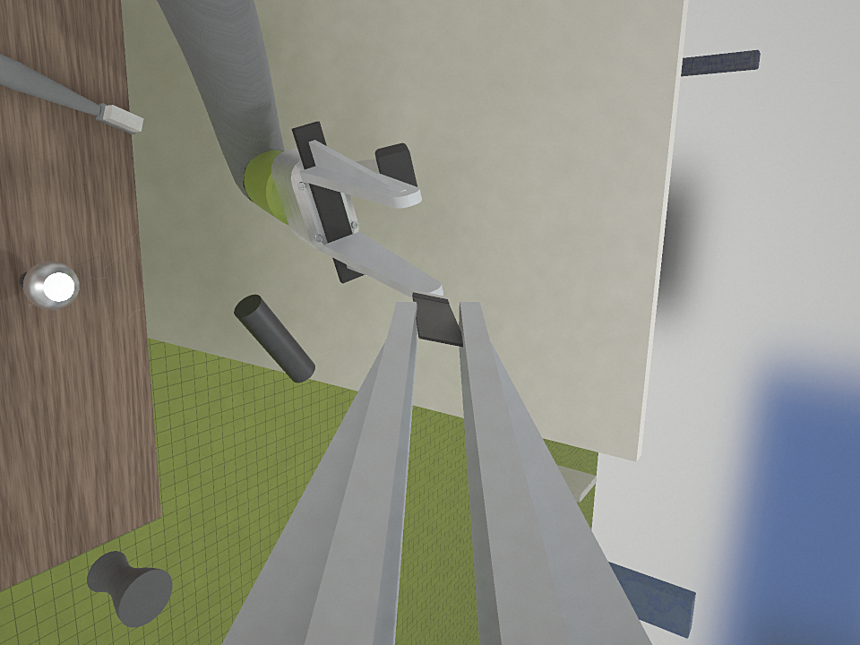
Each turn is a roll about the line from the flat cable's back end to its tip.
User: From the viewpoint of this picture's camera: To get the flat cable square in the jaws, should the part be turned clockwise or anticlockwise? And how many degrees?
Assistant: Anticlockwise, 12°
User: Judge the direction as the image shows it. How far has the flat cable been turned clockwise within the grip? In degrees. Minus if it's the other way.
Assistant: 12
